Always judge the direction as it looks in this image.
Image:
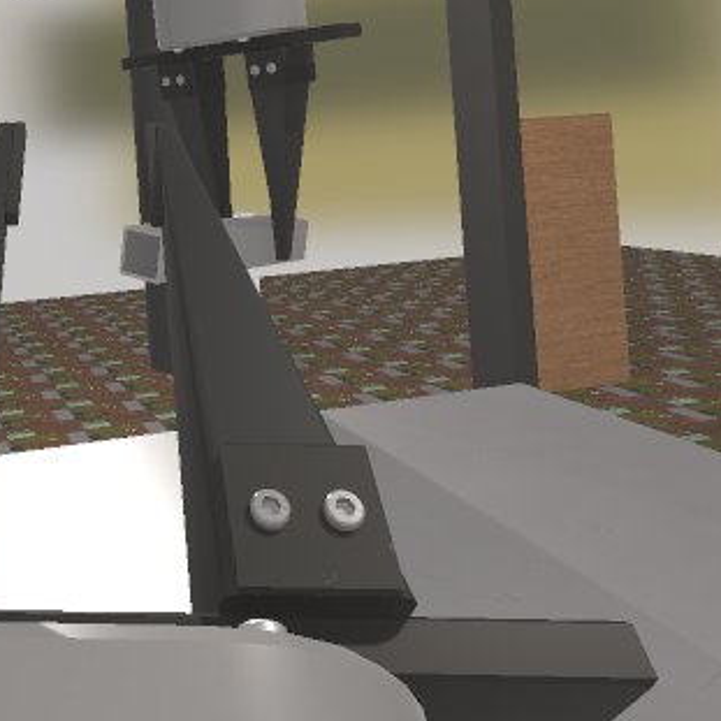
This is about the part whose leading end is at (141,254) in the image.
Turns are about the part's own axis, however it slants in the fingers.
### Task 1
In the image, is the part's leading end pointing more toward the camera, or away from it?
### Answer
Toward
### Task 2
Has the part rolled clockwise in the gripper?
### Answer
Yes
